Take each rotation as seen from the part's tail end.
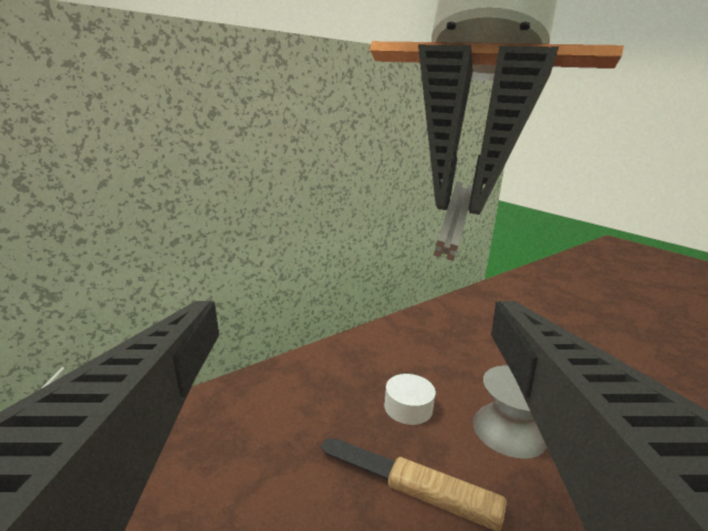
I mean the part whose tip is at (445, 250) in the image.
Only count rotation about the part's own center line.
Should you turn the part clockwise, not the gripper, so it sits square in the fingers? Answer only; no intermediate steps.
yes
